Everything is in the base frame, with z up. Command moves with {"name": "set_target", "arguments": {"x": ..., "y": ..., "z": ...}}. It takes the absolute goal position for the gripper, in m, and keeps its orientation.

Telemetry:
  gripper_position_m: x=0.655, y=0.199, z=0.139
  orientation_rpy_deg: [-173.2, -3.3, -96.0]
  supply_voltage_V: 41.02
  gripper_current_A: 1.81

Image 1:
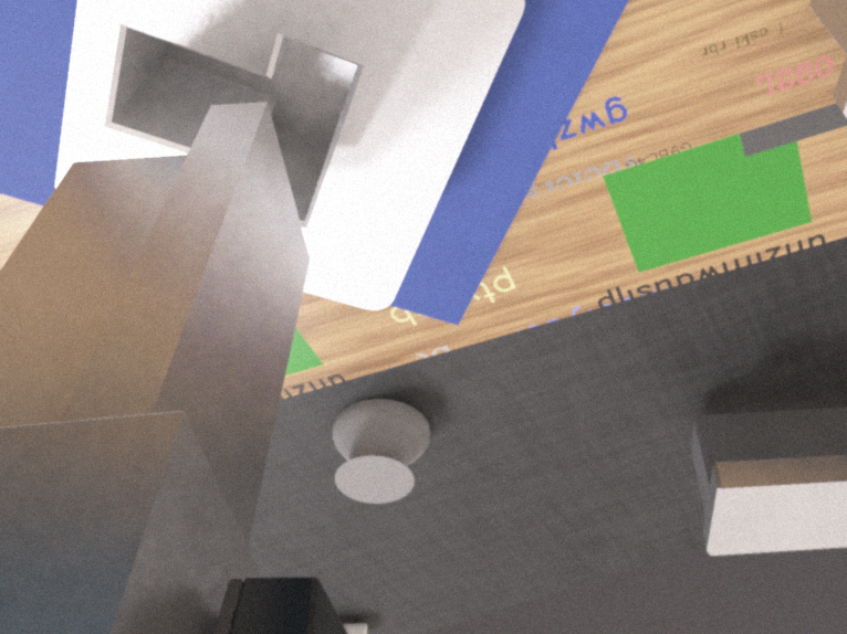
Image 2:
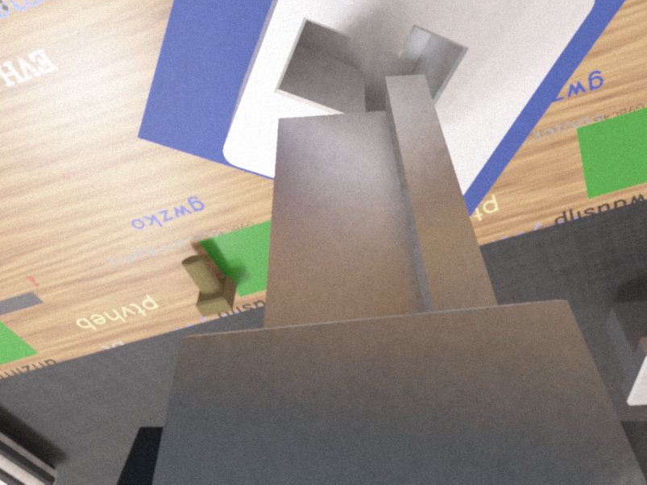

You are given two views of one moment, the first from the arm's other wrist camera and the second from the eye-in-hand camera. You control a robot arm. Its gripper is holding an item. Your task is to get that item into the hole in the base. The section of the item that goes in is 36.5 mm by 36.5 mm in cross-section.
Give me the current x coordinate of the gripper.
0.655 m
